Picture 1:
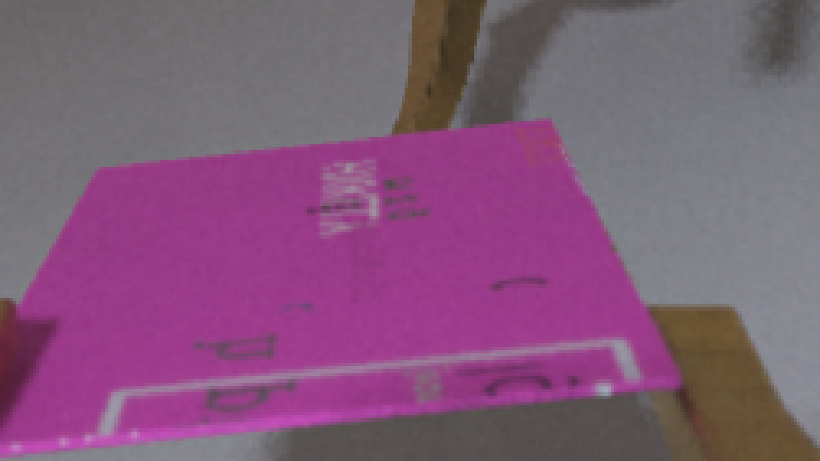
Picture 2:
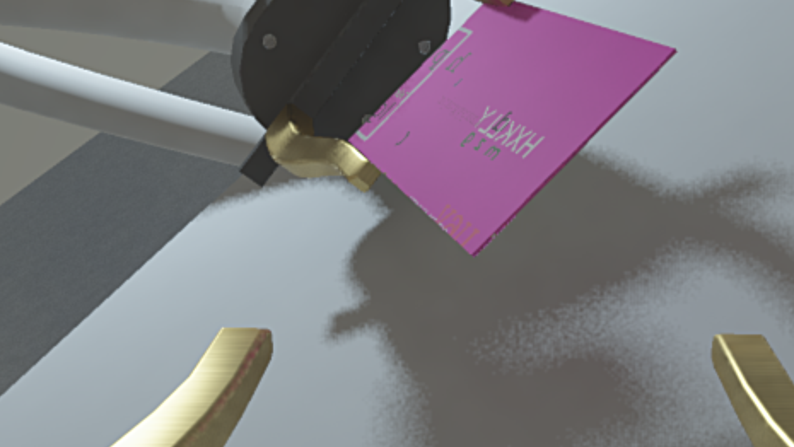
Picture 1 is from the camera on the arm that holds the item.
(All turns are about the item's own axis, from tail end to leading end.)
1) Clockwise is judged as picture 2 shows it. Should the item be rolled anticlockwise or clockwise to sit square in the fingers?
anticlockwise
